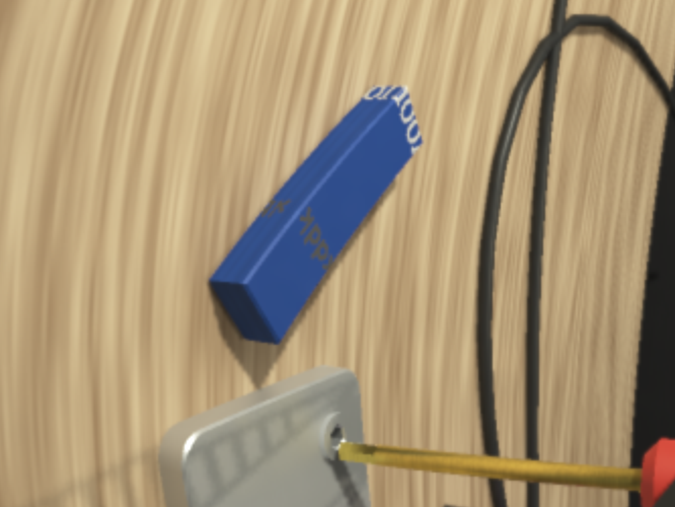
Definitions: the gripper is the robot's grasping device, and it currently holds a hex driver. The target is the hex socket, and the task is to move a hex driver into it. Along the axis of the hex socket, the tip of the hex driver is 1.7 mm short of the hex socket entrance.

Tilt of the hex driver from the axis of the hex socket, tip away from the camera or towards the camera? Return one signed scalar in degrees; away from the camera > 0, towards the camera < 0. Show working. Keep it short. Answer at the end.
If it were straight, the hex driver would be seen about 53° from end-on
It's seen about 60° from end-on
Its tail end leans 60 - 53 = 7° away from the camera, so its tip points towards the camera
Answer: -7
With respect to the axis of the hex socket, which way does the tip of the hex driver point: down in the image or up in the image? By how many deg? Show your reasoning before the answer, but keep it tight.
Tip at (342, 450)
50 mm back along its center line: (544, 472)
If it were straight, that would be at (533, 487)
The difference has a component of 16.5 px up in the image
At about 4.88 px/mm, that's 16.5 / 4.88 = 3.4 mm
Its tail end leans asin(3.4 / 50) = 4° that way, so its tip points down in the image
Answer: Down, 4°
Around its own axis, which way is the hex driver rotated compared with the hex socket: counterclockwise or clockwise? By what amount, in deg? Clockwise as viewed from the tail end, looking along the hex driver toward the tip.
Unclear from this view: somewhere between 25° clockwise and 15° counterclockwise. I'd look again from closer, or from another side.
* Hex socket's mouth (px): (338, 437)
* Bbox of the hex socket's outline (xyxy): [332, 426, 344, 447]
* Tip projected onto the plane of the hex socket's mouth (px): (336, 449)
